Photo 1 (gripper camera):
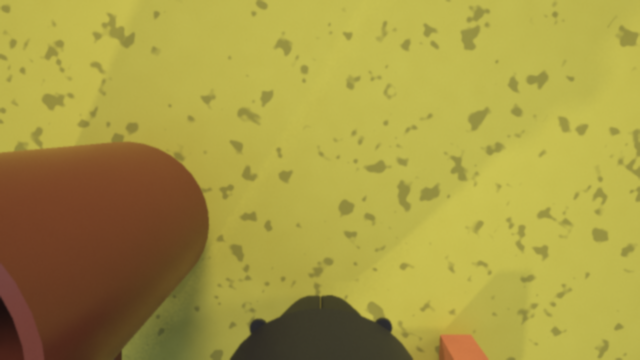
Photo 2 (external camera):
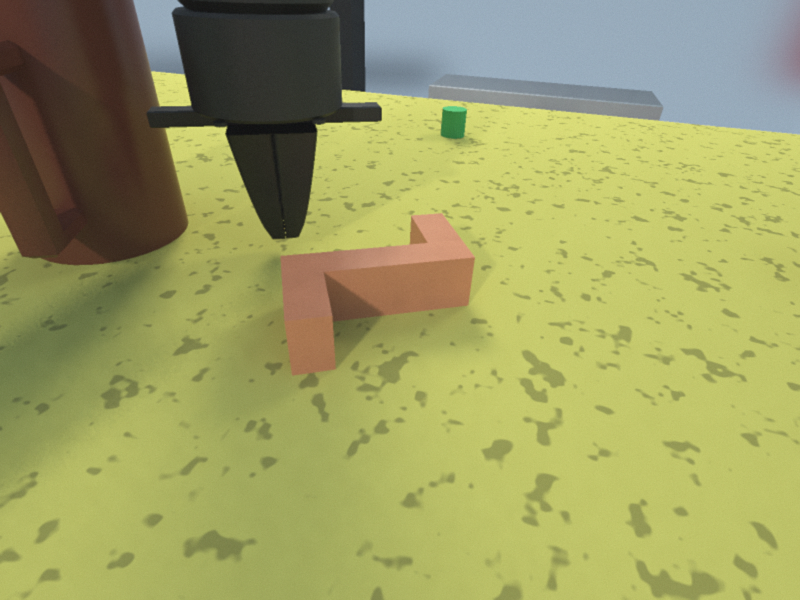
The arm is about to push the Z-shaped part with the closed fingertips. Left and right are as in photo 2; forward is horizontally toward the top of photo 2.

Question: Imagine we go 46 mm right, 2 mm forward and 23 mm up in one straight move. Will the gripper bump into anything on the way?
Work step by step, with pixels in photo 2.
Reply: Path of the gripper's tip: [285, 235] to [384, 188]
Height above the table: 8 mm to 31 mm
Nothing is in the way.
Answer: No
